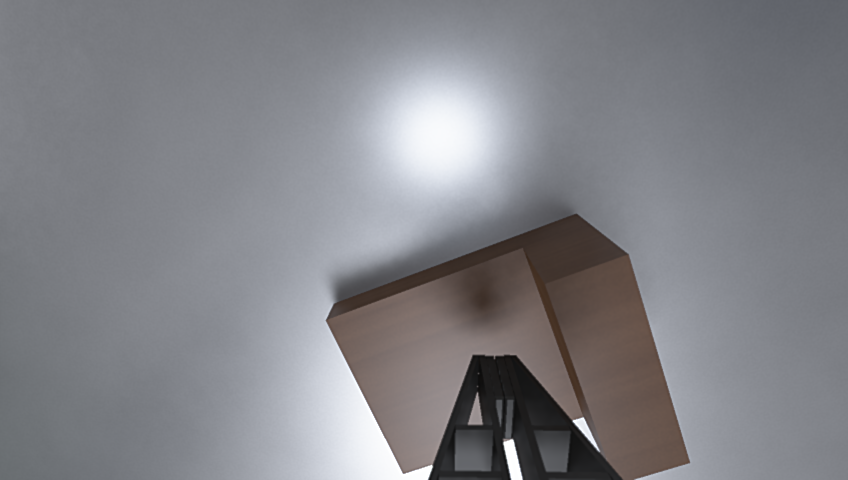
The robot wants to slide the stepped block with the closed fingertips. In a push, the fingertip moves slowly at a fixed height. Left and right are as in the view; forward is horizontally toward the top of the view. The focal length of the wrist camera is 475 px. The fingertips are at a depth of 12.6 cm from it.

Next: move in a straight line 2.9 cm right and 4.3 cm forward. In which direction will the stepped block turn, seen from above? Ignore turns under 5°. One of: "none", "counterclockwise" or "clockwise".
clockwise
